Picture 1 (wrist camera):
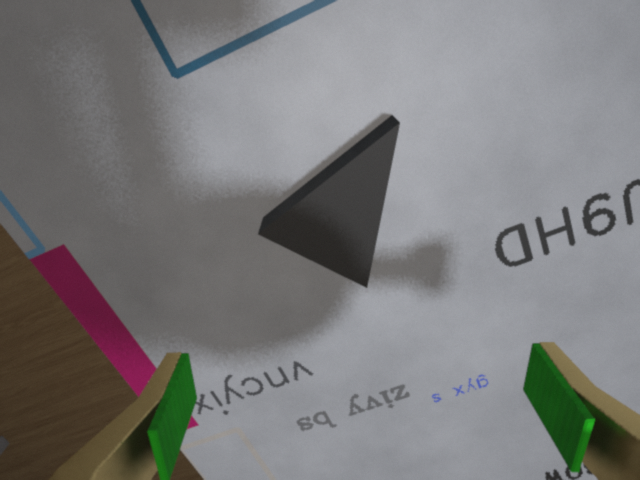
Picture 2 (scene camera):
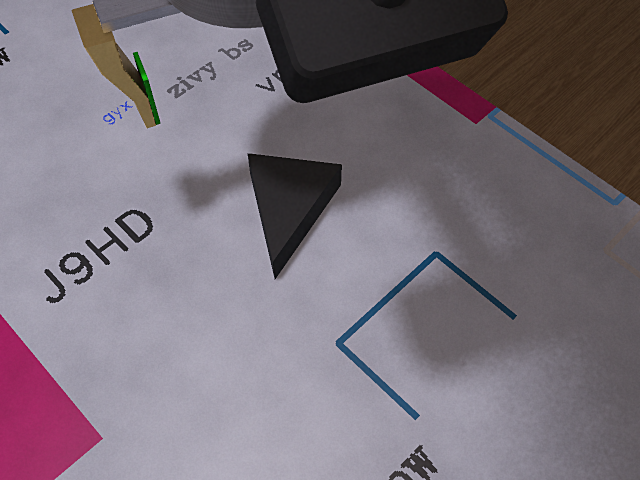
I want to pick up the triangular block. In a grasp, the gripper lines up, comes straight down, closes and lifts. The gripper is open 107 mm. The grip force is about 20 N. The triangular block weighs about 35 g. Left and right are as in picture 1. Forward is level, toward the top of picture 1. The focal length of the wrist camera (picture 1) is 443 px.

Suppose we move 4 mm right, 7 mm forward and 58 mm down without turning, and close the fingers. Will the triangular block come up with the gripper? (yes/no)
no

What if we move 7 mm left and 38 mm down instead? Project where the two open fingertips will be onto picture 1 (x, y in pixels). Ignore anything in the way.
(201, 309) and (468, 301)

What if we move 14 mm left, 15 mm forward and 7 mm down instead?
(149, 323) and (481, 313)

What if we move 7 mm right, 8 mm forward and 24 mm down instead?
(227, 312) and (522, 303)

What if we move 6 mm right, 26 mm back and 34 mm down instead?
(235, 367) and (492, 360)

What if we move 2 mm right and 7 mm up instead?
(195, 392) and (545, 382)

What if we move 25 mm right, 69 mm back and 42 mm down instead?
(286, 429) and (513, 423)
